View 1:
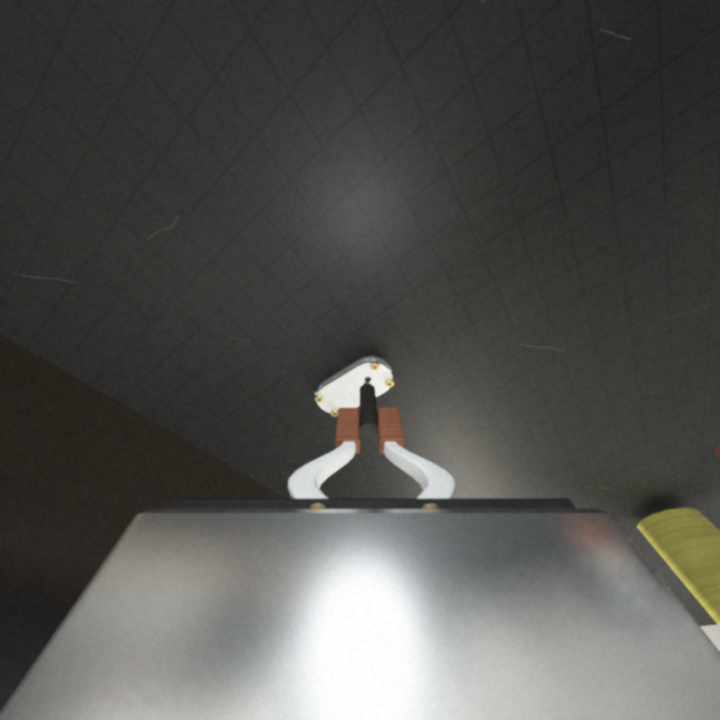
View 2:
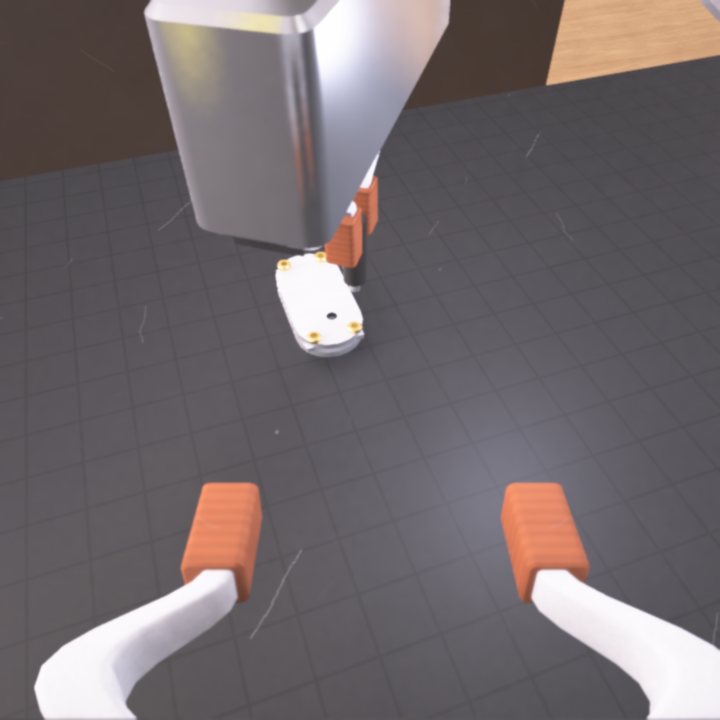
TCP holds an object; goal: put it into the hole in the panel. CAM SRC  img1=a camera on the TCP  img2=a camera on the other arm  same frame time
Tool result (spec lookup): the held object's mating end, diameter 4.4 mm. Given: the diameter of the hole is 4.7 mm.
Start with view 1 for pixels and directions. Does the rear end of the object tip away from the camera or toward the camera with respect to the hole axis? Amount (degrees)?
0°
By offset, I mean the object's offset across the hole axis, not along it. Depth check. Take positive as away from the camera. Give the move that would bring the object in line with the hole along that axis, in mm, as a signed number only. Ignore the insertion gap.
+9.7
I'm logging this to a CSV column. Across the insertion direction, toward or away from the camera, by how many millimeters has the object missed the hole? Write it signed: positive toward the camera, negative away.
9.7
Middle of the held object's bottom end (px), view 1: [367, 384]
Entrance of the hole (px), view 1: [367, 379]
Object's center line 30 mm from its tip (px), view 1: [368, 424]
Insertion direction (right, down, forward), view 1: [0.00, -0.56, 0.83]
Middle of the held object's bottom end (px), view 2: [354, 288]
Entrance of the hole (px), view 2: [331, 316]
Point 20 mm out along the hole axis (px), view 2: [330, 279]
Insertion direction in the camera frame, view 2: [0.00, 0.66, 0.75]
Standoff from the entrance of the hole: 16.9 mm
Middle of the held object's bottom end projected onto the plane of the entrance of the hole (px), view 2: [355, 319]
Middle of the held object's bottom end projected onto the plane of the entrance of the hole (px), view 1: [366, 367]
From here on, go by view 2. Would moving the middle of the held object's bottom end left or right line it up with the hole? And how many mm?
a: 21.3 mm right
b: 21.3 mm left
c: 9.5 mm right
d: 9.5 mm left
d
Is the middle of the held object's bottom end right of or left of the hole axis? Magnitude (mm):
Right, 9.5 mm
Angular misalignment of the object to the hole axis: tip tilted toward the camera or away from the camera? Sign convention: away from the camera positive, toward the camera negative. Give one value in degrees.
0
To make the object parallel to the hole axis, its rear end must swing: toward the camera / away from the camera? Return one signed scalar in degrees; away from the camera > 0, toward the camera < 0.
0
